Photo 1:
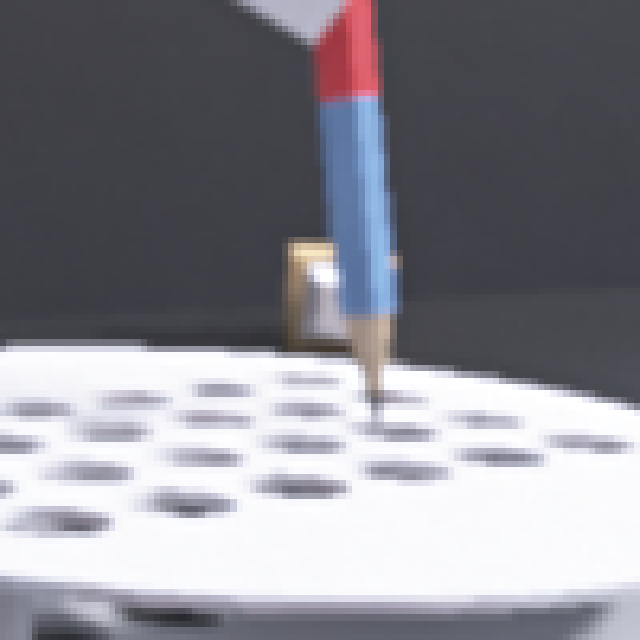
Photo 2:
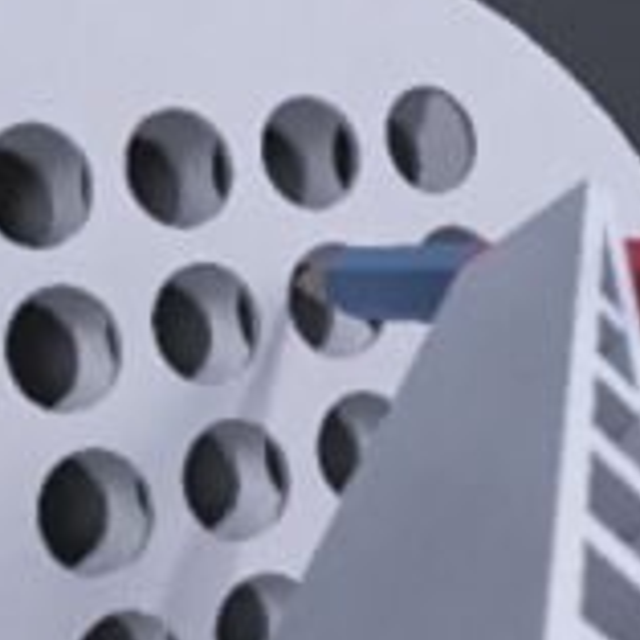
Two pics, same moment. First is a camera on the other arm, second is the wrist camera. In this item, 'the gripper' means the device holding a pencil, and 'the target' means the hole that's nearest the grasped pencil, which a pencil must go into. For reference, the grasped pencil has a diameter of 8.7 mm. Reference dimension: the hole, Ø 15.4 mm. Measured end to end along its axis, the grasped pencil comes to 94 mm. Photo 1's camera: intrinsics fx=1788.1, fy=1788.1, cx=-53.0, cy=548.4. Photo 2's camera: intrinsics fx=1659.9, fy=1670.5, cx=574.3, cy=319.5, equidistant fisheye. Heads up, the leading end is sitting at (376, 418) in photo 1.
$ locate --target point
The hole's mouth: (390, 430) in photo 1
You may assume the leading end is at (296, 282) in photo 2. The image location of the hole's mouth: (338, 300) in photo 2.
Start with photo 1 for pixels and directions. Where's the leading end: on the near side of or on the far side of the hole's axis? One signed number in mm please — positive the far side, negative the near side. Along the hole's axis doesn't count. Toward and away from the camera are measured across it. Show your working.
Photo 1: leading end at (376, 418), hole at (390, 430)
Photo 2: leading end at (296, 282), hole at (338, 300)
Let g be the gap along the axis, d the offset away from photo 1's camera, and s the offset to the right in photo 1
s ≈ -2.3 mm
In photo 1 it looks 1.7 mm out along the axis: 0.98 g + 0.19 d = 1.7
In photo 2 it looks -3.5 mm across the axis (down is positive): -0.77 d - 0.64 s = -3.5
Solving: g = 0.5 mm, d = 6.5 mm
Answer: 6.5
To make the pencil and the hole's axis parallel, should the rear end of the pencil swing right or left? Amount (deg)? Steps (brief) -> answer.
Leading end at (376, 418)
50 mm back along its center line: (346, 86)
If it were straight, that would be at (405, 83)
The difference has a component of 58.5 px left
At about 6.97 px/mm, that's 58.5 / 6.97 = 8.4 mm
Its rear end leans asin(8.4 / 50) = 10° that way, so its leading end points right
Answer: right, 10°
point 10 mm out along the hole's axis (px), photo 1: (396, 364)
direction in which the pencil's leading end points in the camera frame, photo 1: [0.14, 0.96, 0.23]
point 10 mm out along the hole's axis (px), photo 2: (379, 291)
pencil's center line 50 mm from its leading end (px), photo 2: (498, 285)
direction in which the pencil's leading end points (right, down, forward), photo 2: [-0.56, -0.03, 0.83]
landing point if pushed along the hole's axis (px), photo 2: (294, 282)
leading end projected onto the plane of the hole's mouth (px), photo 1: (376, 421)
